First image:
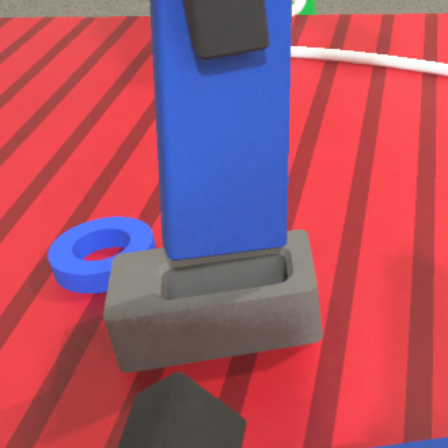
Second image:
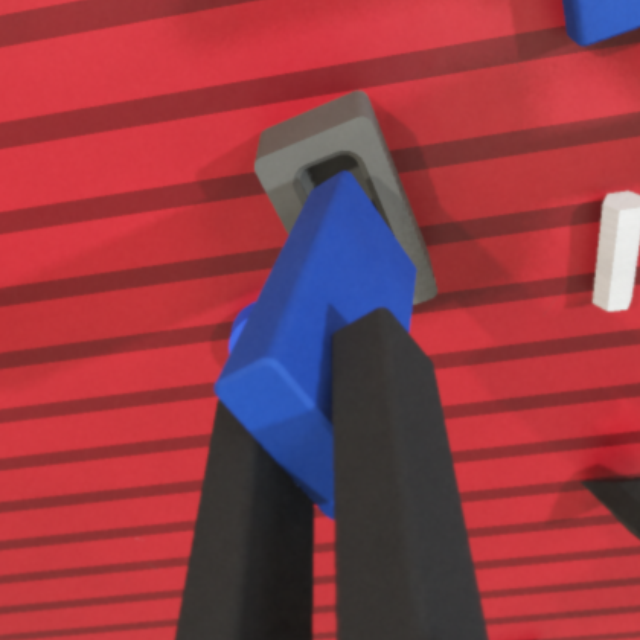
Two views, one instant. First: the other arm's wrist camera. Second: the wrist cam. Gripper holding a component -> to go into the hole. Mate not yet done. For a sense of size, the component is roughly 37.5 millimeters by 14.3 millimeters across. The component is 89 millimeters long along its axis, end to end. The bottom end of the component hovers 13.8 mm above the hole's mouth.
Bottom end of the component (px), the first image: (225, 245)
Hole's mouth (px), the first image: (223, 271)
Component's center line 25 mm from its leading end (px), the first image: (224, 172)
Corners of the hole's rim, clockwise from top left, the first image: (161, 264), (284, 247), (288, 278), (158, 297)
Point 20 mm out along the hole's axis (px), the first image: (214, 221)
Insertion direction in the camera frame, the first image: [0.02, 0.83, 0.55]
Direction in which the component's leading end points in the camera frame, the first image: [-0.09, 0.91, 0.41]
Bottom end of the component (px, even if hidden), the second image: (364, 233)
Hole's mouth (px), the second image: (349, 222)
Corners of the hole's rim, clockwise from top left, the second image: (294, 175), (352, 152), (400, 265), (347, 284)
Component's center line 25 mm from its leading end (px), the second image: (352, 274)
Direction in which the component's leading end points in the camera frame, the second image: [0.17, -0.54, 0.83]
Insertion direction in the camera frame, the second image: [0.00, -0.61, 0.79]
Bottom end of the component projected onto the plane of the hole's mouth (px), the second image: (361, 210)
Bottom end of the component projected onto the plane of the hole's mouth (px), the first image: (231, 279)

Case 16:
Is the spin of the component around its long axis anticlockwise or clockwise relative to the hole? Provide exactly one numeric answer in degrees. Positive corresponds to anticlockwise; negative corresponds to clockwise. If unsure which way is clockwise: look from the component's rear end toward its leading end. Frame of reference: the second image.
12.8

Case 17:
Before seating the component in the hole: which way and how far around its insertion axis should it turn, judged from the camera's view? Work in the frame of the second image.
clockwise 12.8°

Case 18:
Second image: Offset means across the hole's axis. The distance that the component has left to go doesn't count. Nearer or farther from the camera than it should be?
nearer

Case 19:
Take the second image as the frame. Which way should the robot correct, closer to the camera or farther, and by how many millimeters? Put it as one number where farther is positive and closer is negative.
+4 mm

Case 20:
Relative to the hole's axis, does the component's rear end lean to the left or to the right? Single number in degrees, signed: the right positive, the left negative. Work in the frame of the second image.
-9.3

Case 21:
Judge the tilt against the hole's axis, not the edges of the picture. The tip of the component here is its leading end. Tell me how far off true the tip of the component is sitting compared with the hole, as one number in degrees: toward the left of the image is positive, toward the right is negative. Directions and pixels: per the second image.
-9.3°

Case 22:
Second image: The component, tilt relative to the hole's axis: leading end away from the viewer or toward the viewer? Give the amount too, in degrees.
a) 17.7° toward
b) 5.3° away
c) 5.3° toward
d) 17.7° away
b

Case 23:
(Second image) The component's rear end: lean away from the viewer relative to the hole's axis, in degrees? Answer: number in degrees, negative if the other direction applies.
-5.3

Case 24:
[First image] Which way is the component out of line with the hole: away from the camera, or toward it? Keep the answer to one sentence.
It is out of line toward the camera.

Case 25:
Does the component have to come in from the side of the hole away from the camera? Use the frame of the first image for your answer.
No
